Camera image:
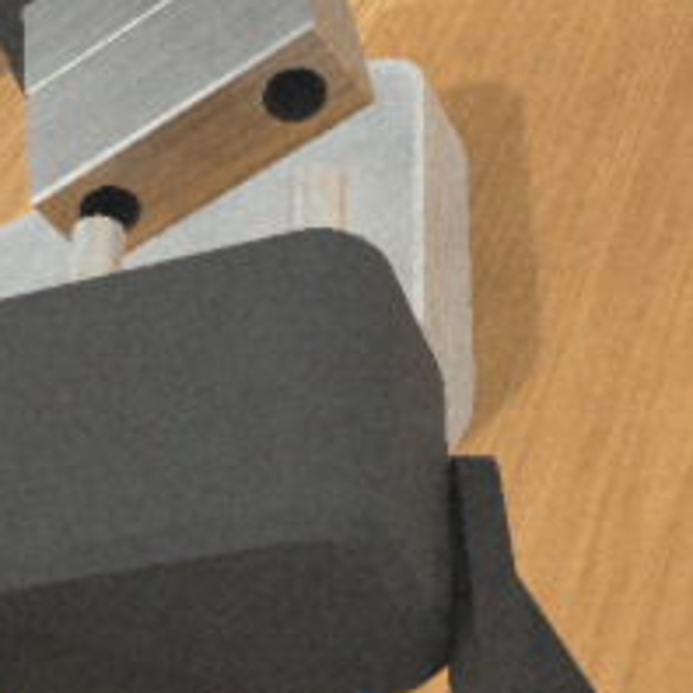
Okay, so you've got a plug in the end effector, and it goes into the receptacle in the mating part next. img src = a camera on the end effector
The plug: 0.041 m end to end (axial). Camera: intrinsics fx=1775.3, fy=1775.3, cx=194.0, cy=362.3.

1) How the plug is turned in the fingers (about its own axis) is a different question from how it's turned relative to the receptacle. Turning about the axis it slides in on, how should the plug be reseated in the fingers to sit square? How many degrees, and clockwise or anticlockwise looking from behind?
23 degrees clockwise
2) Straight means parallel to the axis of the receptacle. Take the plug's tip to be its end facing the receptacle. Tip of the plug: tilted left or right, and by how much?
Right by 9°
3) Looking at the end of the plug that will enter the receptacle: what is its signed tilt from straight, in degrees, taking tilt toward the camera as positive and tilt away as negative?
8°
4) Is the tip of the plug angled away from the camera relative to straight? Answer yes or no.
no
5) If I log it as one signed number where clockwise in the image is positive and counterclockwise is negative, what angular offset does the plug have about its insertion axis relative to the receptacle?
13°
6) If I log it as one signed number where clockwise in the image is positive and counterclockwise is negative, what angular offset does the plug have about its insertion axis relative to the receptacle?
13°
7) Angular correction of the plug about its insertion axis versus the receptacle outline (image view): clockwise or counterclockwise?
counterclockwise
